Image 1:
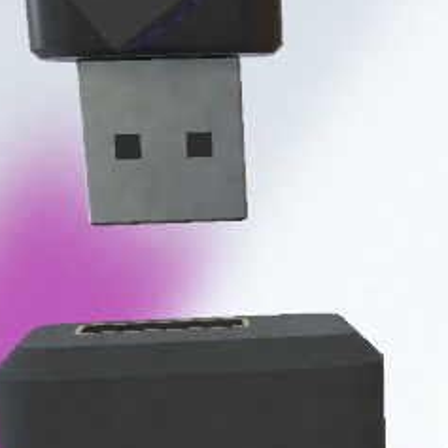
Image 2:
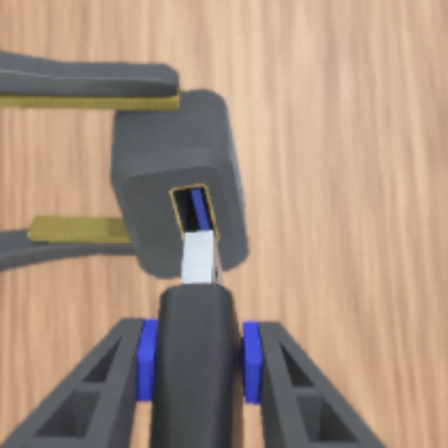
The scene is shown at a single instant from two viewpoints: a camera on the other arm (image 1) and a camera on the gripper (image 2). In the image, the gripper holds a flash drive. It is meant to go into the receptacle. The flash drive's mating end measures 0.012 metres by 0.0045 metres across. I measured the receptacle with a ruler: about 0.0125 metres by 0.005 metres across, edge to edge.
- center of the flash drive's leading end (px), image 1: (170, 221)
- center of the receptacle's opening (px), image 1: (163, 326)
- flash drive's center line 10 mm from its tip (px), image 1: (161, 85)
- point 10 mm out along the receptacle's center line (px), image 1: (154, 195)
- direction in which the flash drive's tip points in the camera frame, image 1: [0.03, 0.96, 0.29]
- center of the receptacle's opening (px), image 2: (195, 216)
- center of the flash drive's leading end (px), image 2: (204, 257)
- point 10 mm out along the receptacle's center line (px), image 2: (196, 264)
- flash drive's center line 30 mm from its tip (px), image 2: (199, 435)
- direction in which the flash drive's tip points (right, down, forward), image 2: [-0.01, -0.72, 0.69]
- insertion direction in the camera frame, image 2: [-0.07, -0.72, 0.69]
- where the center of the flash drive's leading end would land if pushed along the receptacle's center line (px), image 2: (202, 219)
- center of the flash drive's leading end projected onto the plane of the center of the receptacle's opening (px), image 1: (176, 324)
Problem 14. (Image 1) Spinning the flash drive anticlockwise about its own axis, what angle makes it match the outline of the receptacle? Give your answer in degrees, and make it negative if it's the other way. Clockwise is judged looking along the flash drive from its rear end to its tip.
1
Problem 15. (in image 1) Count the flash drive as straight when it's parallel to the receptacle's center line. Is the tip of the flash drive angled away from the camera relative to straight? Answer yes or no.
yes
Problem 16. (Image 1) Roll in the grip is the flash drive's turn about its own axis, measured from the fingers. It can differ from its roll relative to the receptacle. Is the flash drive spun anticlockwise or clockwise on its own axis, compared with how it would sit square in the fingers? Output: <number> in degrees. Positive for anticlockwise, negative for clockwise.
10
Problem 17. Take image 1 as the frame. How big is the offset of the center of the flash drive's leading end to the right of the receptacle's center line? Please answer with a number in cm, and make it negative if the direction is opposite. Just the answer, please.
0.10
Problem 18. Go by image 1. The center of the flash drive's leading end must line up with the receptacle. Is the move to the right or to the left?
left
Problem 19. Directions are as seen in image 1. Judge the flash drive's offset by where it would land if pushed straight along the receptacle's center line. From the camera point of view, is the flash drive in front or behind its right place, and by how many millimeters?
Behind, 1.0 mm
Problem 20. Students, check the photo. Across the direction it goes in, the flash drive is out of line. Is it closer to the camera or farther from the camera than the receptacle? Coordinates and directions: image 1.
Farther
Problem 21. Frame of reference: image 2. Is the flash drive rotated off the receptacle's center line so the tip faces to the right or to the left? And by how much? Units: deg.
right, 3°
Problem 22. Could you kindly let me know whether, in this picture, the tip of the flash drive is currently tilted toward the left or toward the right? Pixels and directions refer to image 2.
The tip is tilted toward the right.
